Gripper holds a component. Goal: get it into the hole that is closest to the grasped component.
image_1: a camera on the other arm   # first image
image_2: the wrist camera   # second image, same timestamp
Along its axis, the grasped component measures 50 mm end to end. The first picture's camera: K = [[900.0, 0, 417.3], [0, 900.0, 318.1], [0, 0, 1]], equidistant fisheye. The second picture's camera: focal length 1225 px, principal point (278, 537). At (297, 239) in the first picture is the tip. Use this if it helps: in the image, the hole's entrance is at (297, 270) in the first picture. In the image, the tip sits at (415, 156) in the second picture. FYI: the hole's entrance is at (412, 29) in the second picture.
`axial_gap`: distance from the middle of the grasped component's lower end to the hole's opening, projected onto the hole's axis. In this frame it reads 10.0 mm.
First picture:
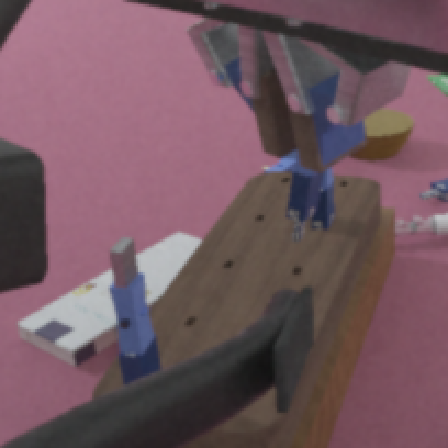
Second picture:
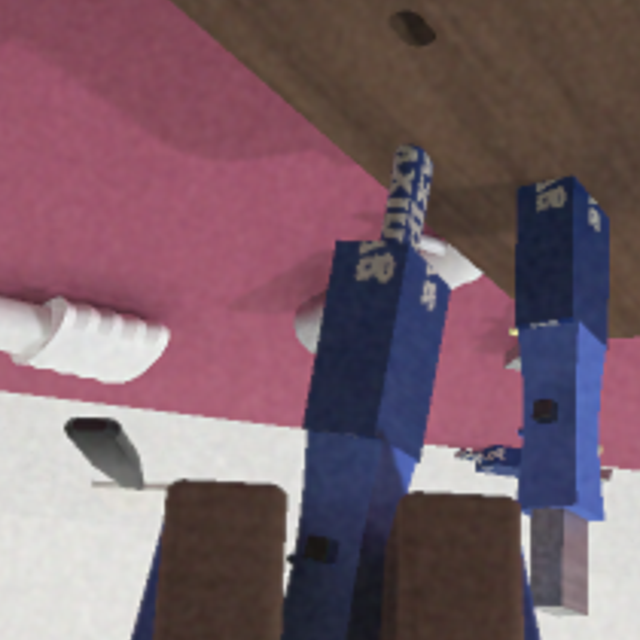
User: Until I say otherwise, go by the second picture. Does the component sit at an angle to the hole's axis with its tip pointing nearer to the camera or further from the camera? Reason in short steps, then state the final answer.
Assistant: If it were straight, the component would be seen about 62° from end-on
It's seen about 69° from end-on
Its rear end leans 69 - 62 = 7° further from the camera, so its tip points nearer to the camera
Answer: nearer
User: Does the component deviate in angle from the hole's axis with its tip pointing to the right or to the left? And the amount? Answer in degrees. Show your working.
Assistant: Tip at (415, 156)
30 mm back along its center line: (347, 533)
If it were straight, that would be at (402, 533)
The difference has a component of 55.8 px to the left
At about 13.32 px/mm, that's 55.8 / 13.32 = 4.2 mm
Its rear end leans asin(4.2 / 30) = 8° that way, so its tip points to the right
Answer: right, 8°
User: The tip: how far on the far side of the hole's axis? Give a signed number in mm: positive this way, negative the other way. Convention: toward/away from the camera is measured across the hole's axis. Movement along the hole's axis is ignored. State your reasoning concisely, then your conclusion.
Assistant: The second picture: tip at (415, 156), hole at (412, 29)
The first picture: tip at (297, 239), hole at (297, 270)
Let g be the gap along the axis, d the offset away from the second picture's camera, and s the offset to the right in the second picture
s ≈ 0.6 mm
In the second picture it looks 9.2 mm out along the axis: 0.84 g + 0.54 d = 9.2
In the first picture it looks 0.5 mm across the axis (right is positive): 0.69 d - 0.72 s = 0.5
Solving: g = 10.1 mm, d = 1.4 mm
Answer: 1.4
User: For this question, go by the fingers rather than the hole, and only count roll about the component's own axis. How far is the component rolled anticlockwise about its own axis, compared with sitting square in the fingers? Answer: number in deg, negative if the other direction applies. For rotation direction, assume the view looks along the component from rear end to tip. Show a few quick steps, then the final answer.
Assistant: Across its tip, its midline runs from (402, 156) to (428, 156)
Square in the fingers, that would run from (401, 153) to (429, 158)
So it's rolled about 25° anticlockwise
Answer: 25
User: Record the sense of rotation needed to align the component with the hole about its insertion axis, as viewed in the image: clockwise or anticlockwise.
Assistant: anticlockwise
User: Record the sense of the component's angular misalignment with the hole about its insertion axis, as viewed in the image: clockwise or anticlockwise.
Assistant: clockwise
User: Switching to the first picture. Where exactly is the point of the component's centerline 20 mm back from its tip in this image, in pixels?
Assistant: (307, 179)
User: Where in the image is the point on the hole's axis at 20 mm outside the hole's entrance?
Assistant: (294, 211)
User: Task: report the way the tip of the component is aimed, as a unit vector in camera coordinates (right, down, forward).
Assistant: [-0.20, 0.83, 0.51]
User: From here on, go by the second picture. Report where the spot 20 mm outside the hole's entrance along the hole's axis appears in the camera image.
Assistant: (403, 270)
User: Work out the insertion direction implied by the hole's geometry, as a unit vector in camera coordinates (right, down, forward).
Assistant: [0.05, -0.98, 0.17]
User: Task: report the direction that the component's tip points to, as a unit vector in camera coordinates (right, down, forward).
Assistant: [0.18, -0.98, 0.06]
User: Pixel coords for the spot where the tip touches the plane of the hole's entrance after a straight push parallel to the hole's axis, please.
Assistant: (419, 39)
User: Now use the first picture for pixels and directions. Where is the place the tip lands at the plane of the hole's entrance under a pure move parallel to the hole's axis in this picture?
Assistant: (298, 268)
